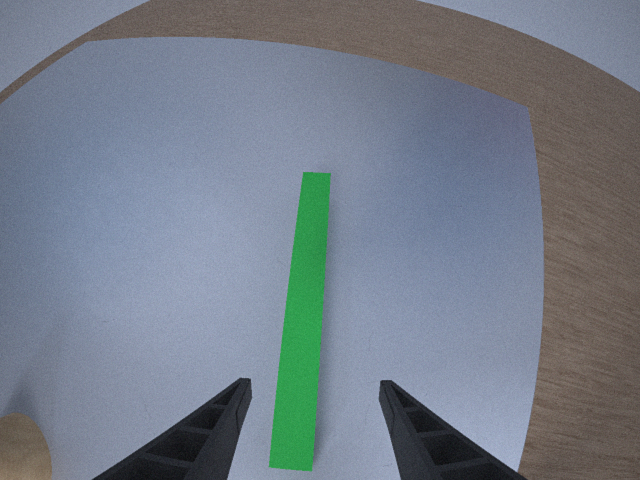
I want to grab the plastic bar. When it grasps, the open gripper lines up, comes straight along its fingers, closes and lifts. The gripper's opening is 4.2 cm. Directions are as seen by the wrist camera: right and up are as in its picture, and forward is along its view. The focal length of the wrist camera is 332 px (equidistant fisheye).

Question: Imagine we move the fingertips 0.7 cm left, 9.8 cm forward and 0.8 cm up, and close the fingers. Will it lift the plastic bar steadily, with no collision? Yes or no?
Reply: No
